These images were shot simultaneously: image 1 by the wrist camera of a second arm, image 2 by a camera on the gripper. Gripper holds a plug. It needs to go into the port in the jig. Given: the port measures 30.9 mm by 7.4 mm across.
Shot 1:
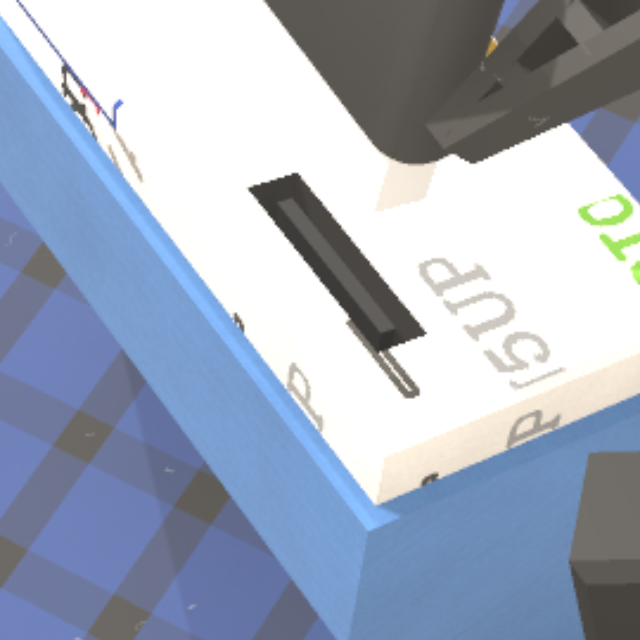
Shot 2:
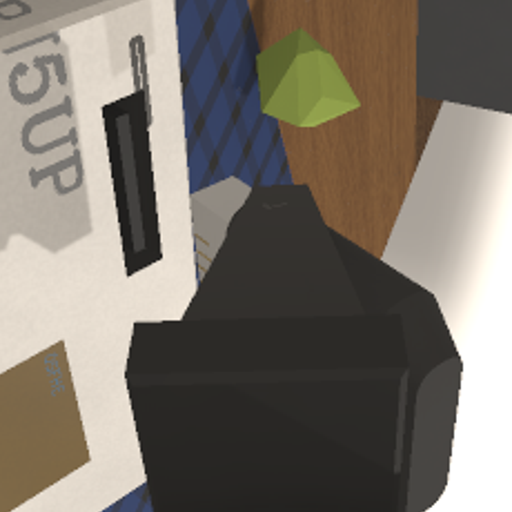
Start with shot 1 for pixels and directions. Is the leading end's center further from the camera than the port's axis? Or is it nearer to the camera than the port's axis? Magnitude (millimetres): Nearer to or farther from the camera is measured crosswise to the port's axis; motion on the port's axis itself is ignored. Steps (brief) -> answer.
Shot 1: leading end at (330, 116), port at (336, 260)
Shot 2: leading end at (219, 276), port at (134, 189)
Let g be the gap along the axis, d the offset away from shot 1's camera, and s the offset to the right in shot 1
s ≈ -2.8 mm
In shot 1 it looks 16.9 mm out along the axis: 0.69 g + 0.72 d + 0.01 s = 16.9
In shot 2 it looks 3.2 mm across the axis (down is positive): 0.97 d + 0.26 s = 3.2
Solving: g = 20.3 mm, d = 4.0 mm
Answer: 4.0 mm further
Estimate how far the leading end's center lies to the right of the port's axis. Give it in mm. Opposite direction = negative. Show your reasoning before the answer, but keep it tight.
Leading end at (330, 116), port at (336, 260)
Gap along the axis ≈ 20.2 mm
Pushed straight in, it lands at (316, 233)
Its miss has a component of 23.1 px to the left
Scale that way ≈ 8.14 px/mm
Offset = 23.1 / 8.14 = 2.8 mm
Answer: -2.8
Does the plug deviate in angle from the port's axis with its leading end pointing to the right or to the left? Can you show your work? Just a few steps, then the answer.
Leading end at (330, 116)
10 mm back along its center line: (346, 54)
If it were straight, that would be at (337, 52)
The difference has a component of 9.3 px to the right
At about 8.98 px/mm, that's 9.3 / 8.98 = 1.0 mm
Its rear end leans asin(1.0 / 10) = 6° that way, so its leading end points to the left
Answer: left
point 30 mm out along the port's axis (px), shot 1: (359, 81)
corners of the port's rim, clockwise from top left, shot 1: (246, 187), (297, 171), (428, 334), (377, 353)
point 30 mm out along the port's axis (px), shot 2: (265, 281)
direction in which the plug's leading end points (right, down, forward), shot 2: [-0.61, -0.52, 0.60]
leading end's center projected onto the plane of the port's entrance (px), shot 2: (137, 216)
